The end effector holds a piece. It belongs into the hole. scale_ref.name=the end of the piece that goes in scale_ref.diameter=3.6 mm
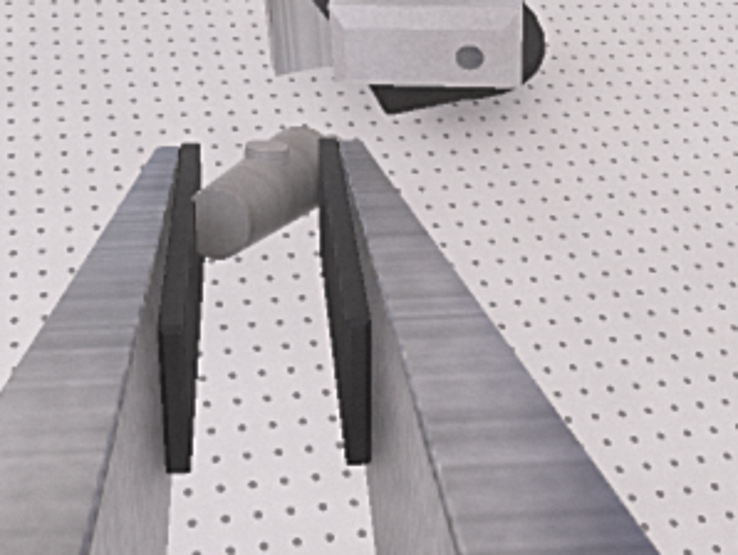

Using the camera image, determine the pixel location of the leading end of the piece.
[332, 147]

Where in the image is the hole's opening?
[469, 57]

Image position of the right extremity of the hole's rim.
[483, 60]

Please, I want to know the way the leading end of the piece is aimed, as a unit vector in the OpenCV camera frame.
[0.33, -0.11, 0.94]

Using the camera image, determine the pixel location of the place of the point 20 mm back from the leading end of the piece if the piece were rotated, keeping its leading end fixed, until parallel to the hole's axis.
[306, 250]

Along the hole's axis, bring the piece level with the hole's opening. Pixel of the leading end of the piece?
[348, 86]

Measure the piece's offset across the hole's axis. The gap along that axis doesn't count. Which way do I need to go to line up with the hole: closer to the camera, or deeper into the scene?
Closer to the camera.

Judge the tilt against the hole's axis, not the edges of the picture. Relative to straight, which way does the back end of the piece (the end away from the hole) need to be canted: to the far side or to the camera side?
Far side

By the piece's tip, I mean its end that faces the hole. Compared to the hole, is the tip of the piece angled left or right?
Right.

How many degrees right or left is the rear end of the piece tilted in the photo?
13° left.

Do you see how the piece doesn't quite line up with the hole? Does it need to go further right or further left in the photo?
It needs to go further right.
